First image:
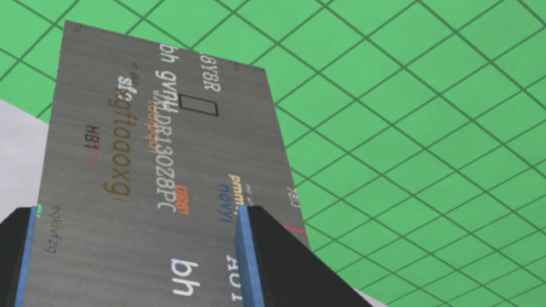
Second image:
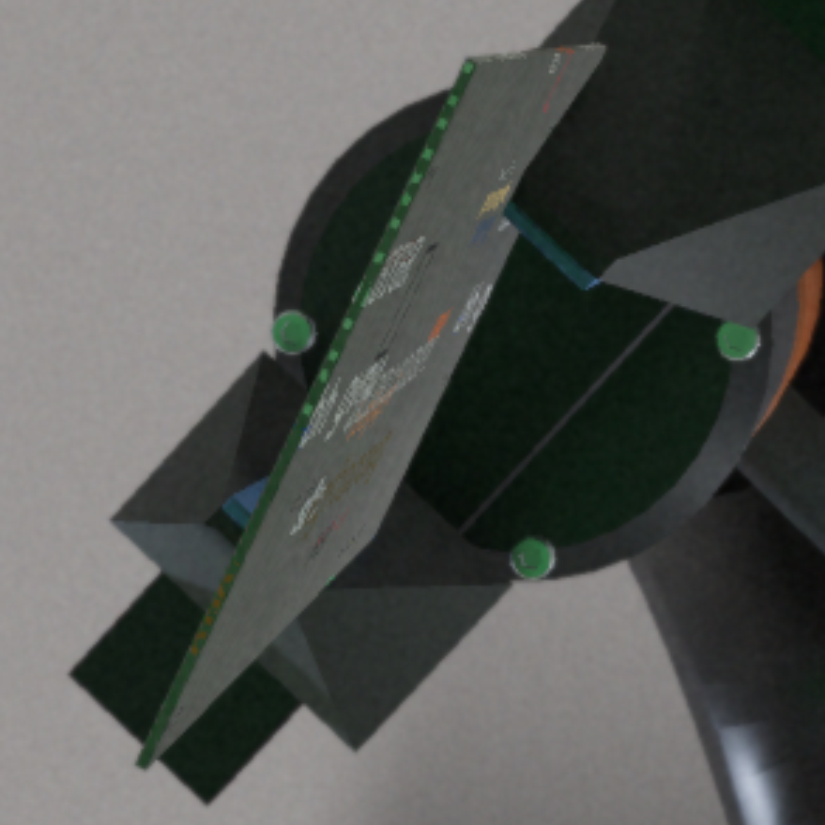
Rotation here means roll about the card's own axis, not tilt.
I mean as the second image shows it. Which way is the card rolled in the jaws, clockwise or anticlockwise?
anticlockwise
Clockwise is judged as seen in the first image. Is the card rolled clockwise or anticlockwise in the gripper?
clockwise
